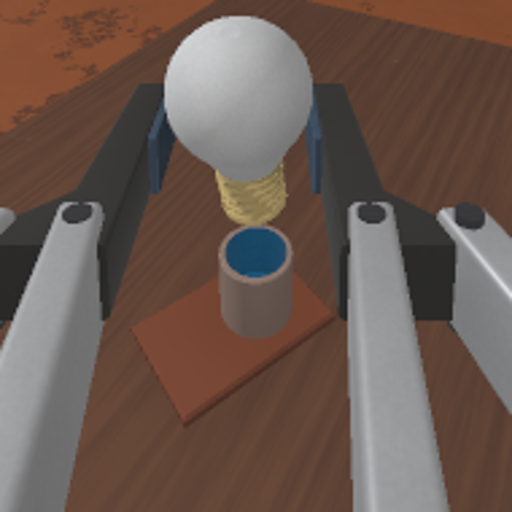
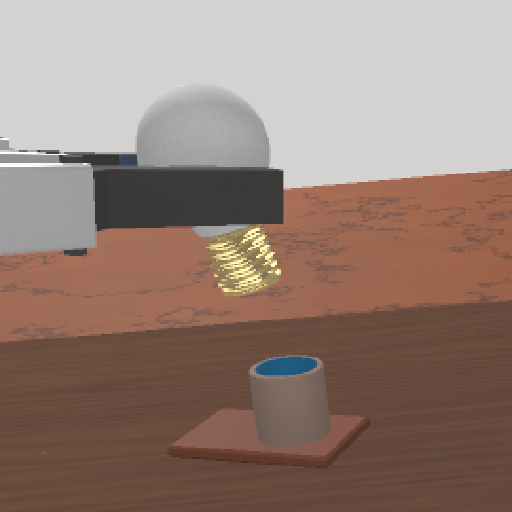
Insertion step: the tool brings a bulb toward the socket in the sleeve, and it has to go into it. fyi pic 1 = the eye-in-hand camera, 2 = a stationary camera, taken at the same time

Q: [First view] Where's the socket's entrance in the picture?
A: x=256, y=251

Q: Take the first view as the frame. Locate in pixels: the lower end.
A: x=253, y=198

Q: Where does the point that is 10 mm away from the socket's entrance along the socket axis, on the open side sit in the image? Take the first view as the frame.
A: x=255, y=222

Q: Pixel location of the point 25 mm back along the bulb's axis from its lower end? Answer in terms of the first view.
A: x=244, y=128

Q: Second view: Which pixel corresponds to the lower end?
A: x=252, y=285

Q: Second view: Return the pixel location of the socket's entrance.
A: x=286, y=366

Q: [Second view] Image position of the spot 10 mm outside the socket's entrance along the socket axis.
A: x=282, y=332

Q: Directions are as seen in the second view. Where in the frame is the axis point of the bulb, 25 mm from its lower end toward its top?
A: x=220, y=196

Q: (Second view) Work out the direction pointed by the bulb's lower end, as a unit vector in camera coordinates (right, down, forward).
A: [0.24, 0.89, 0.39]

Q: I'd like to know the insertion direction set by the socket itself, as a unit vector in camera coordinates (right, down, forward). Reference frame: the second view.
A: [0.05, 0.94, 0.35]

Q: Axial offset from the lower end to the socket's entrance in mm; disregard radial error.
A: 24.7 mm

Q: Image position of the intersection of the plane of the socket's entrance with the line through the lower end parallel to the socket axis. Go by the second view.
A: x=263, y=372

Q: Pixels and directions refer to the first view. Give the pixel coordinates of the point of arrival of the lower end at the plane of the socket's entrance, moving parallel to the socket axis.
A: x=254, y=272

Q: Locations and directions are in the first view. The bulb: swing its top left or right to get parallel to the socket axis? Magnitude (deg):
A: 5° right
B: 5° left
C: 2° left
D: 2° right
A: A

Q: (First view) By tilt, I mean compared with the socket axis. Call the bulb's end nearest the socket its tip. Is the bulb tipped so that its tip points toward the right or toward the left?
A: Its tip points toward the right.

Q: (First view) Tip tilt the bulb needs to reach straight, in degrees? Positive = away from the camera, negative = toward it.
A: -11°

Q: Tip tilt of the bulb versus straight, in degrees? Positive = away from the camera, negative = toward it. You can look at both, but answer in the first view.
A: +11°

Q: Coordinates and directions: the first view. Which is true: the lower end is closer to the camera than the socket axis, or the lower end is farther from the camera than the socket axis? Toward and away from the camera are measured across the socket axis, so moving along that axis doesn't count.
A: Closer

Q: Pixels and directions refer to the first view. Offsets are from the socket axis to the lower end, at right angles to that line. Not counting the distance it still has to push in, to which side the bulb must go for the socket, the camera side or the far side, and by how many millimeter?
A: To the far side, 7.0 mm.
